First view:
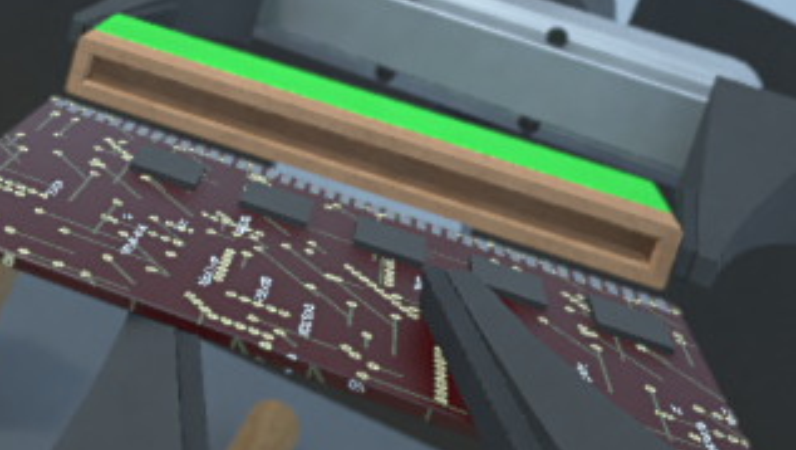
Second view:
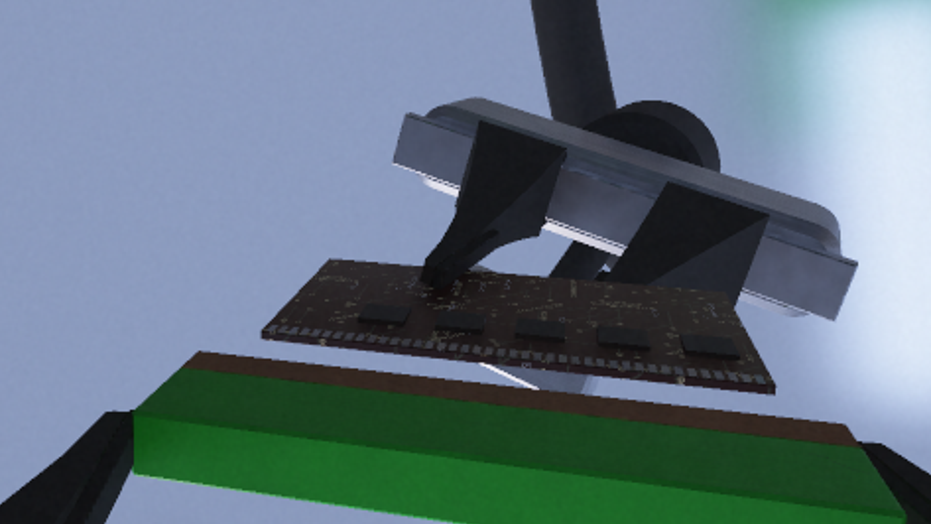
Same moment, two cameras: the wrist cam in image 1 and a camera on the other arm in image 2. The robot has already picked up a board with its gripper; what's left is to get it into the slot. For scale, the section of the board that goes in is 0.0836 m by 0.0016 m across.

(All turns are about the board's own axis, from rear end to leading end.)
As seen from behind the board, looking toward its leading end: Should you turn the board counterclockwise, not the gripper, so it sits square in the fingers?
yes

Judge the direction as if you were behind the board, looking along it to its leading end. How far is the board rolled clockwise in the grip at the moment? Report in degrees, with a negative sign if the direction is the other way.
+14
